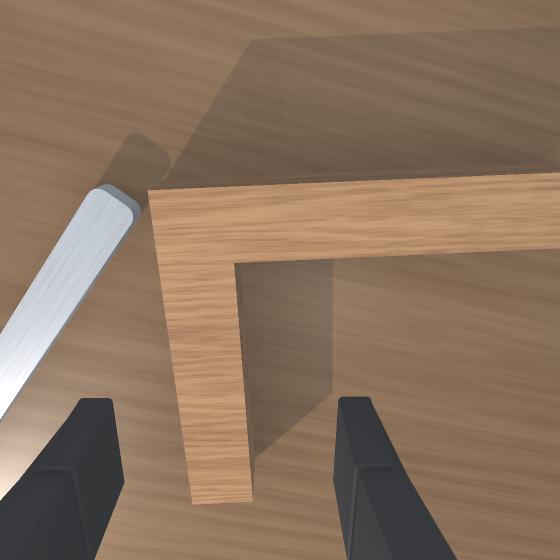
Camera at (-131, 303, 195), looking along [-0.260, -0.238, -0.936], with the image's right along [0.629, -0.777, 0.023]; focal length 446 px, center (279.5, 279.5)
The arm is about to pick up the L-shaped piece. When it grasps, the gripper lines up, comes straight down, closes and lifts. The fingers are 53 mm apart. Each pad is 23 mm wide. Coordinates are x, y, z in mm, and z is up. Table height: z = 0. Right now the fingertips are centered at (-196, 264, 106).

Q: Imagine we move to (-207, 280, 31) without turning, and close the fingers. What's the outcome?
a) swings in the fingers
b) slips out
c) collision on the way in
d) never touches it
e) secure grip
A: d

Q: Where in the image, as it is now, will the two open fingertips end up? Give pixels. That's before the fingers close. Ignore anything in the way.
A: (130, 310) and (263, 310)

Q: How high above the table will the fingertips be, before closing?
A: 31 mm

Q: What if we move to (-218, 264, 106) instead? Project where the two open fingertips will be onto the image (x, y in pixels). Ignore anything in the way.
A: (74, 496) and (279, 493)

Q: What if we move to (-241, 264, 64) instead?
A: (88, 442) and (237, 440)

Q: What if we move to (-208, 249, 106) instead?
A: (144, 499) and (347, 497)

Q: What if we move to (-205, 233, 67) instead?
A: (219, 425) and (370, 424)

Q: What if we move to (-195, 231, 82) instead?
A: (237, 439) and (407, 437)
